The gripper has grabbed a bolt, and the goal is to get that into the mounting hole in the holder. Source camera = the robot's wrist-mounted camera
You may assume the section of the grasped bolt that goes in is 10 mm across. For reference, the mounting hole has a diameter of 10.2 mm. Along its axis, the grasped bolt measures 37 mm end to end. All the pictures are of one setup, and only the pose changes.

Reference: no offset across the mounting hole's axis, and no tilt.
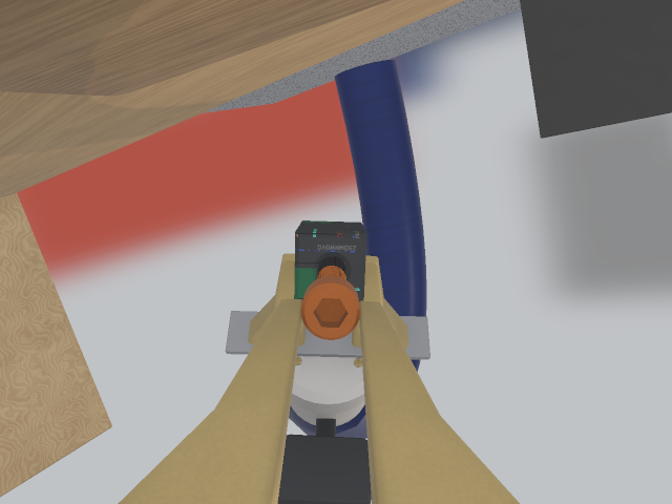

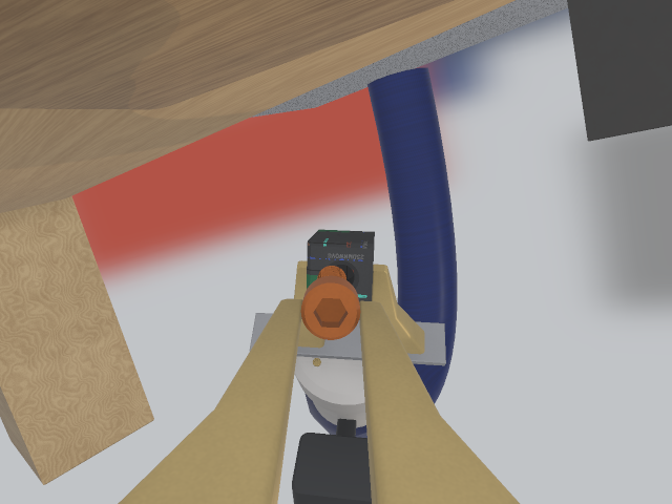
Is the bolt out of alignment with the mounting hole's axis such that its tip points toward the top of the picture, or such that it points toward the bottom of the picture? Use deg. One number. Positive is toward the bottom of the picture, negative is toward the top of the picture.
0
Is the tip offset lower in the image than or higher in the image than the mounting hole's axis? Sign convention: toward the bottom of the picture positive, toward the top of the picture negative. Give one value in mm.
-5
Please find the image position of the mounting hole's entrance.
(341, 278)

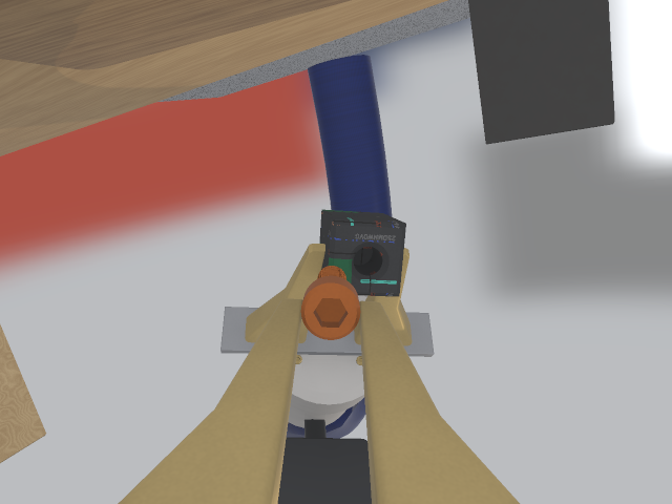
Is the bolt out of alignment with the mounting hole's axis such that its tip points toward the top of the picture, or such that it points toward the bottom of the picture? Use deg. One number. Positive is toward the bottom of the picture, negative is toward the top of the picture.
0
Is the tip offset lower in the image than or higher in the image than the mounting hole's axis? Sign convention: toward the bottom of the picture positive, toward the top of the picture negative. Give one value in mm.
5
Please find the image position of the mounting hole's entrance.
(369, 262)

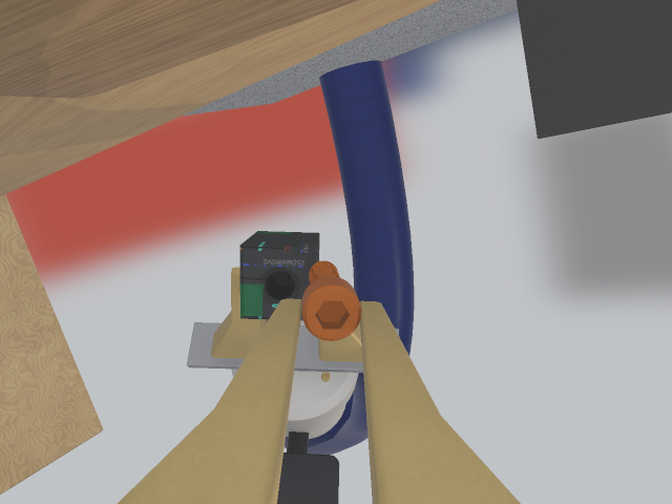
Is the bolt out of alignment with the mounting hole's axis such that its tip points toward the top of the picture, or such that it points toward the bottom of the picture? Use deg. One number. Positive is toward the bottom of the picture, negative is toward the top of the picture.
-4
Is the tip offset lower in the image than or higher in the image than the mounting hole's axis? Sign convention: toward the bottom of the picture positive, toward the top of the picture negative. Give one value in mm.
-5
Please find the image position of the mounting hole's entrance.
(279, 287)

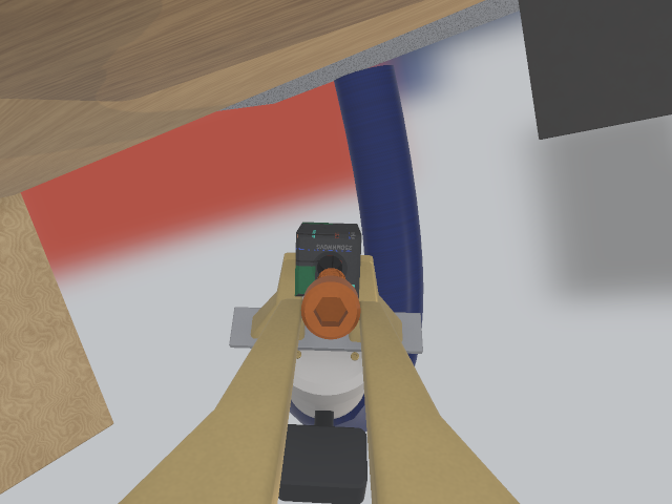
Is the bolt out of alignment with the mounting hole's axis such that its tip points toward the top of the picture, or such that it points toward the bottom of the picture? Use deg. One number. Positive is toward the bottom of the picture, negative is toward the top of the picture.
2
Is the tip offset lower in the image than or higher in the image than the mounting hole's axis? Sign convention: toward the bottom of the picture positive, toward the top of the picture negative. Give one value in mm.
-1
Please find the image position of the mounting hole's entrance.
(329, 268)

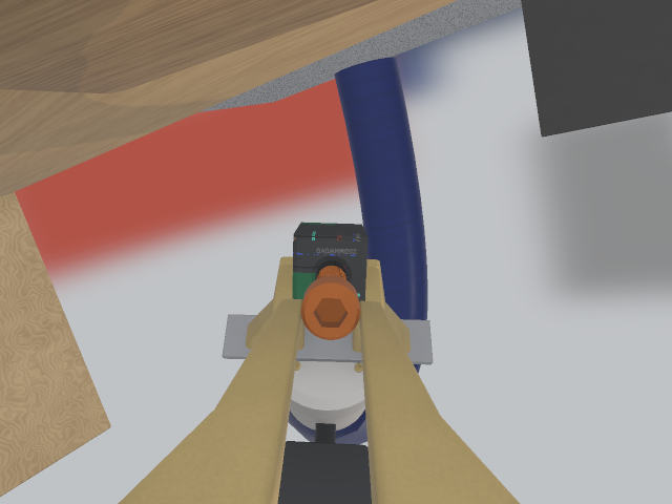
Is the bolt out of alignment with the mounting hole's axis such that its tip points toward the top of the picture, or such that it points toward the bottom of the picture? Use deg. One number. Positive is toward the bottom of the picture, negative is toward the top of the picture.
0
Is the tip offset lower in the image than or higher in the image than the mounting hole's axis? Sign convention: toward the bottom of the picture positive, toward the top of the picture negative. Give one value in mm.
0
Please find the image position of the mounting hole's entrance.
(331, 275)

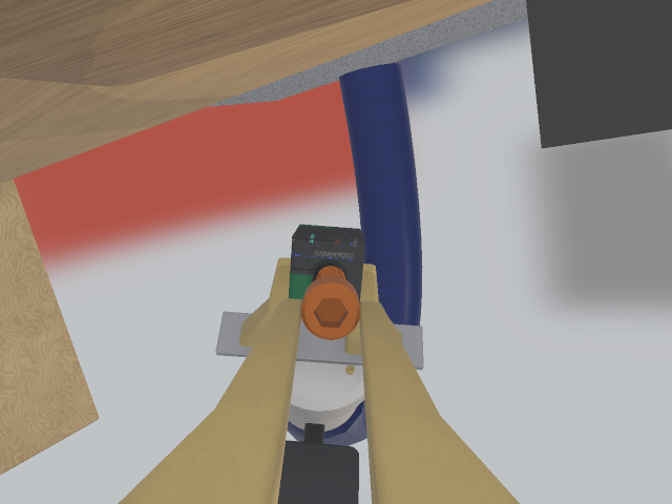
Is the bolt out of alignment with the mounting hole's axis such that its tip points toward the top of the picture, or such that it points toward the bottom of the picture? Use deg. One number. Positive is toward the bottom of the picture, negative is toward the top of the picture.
0
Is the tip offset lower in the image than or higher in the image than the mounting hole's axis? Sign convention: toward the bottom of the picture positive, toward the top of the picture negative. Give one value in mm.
-2
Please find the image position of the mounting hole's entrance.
(327, 278)

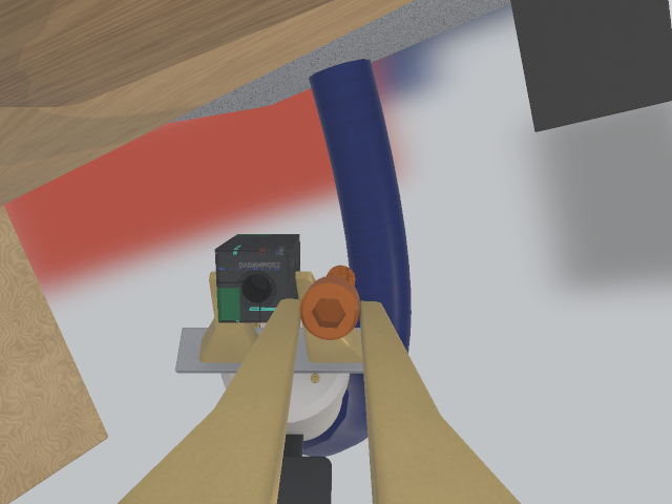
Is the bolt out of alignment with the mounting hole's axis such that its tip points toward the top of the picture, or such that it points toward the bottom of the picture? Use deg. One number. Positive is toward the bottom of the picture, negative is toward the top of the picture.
0
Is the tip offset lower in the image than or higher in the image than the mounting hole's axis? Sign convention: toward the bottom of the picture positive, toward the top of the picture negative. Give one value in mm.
-4
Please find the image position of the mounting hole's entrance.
(256, 290)
